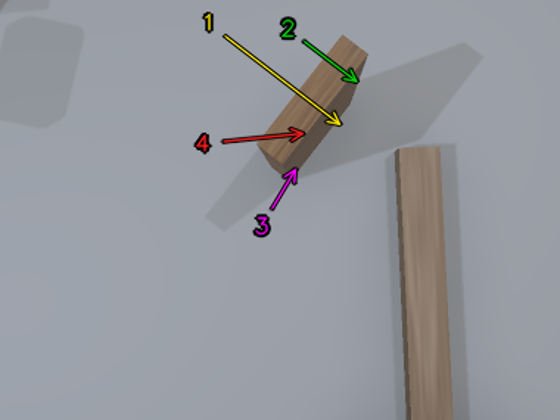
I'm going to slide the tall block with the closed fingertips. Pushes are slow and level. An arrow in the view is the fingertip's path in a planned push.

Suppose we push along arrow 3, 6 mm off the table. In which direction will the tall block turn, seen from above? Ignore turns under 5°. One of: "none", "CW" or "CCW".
none

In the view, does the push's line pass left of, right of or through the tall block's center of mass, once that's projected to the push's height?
Through it

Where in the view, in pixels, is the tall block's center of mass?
[311, 120]

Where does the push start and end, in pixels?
From [271, 208] to [295, 169]
